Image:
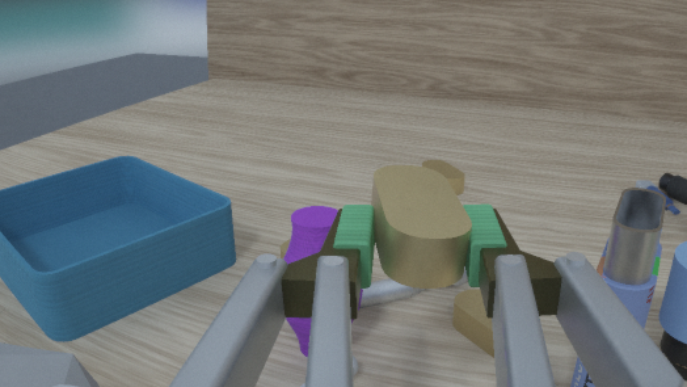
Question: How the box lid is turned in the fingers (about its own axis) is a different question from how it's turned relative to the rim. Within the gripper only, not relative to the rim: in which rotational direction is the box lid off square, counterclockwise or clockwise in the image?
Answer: Counterclockwise
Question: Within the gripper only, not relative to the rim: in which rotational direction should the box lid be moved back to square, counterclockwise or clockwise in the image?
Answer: Clockwise
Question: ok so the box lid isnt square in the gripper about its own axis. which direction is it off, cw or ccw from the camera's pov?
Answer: ccw
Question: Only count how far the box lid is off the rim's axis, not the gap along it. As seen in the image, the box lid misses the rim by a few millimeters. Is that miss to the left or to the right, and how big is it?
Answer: To the left, 69.2 mm
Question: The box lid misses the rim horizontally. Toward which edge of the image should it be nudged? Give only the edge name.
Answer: right
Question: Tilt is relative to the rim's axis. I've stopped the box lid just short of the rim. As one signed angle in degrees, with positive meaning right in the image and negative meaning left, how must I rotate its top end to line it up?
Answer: -4°
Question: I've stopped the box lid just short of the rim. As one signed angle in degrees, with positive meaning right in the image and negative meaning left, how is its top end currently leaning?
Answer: 4°
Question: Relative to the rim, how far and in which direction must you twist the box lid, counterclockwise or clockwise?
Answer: Twist it 38° clockwise.
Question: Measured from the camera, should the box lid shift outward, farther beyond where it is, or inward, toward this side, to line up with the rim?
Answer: Outward
